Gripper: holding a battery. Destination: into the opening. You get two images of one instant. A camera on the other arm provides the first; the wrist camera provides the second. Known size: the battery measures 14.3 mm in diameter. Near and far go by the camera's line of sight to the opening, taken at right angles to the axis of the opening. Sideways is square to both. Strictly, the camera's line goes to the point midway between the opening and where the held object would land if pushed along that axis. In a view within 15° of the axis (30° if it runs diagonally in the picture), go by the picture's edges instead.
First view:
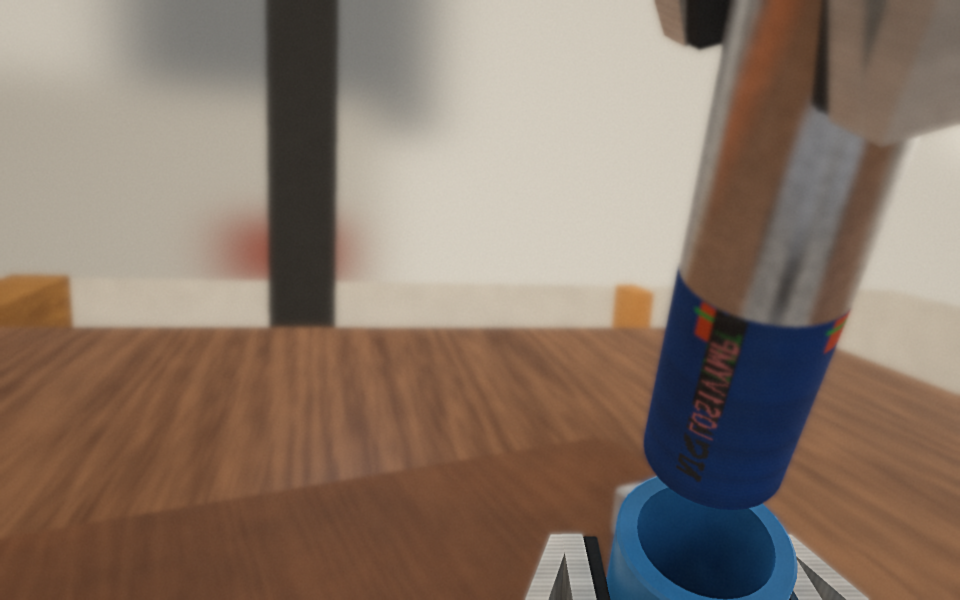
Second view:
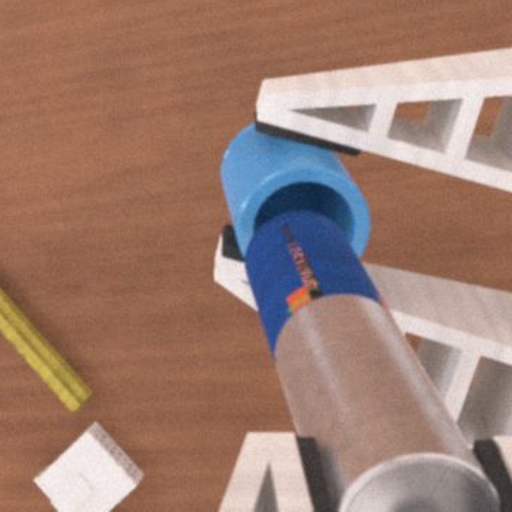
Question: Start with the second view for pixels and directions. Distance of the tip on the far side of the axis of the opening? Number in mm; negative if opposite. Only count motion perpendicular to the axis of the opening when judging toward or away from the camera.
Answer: -1
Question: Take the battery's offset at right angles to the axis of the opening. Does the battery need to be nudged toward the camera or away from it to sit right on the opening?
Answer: Away from it
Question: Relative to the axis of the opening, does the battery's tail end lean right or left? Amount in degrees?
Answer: 1 degree right
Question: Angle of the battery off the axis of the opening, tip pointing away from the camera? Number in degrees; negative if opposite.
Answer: -1
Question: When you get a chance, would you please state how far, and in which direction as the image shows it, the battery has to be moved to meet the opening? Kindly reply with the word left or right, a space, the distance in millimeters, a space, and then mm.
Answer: right 2 mm
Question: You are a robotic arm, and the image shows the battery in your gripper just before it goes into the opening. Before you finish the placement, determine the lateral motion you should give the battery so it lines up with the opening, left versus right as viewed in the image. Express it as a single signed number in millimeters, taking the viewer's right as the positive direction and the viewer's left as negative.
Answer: +2 mm
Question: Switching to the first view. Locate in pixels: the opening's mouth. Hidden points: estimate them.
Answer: (704, 537)
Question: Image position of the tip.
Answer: (711, 455)
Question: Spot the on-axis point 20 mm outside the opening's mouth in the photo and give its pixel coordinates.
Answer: (745, 403)
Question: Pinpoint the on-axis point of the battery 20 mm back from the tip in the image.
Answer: (755, 302)
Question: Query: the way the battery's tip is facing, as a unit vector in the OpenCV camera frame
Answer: [0.01, 0.81, 0.58]
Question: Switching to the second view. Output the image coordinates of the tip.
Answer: (296, 258)
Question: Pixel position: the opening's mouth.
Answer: (303, 229)
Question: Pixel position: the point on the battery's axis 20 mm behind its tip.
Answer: (332, 338)
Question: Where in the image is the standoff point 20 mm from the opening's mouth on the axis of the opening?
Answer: (333, 295)
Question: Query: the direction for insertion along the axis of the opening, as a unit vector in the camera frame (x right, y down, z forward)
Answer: [0.01, -0.26, 0.97]
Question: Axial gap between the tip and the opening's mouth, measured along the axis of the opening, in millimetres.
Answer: 10 mm
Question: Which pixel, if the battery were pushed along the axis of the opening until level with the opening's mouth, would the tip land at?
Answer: (284, 228)
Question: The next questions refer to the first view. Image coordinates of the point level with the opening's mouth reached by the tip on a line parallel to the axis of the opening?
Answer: (694, 516)
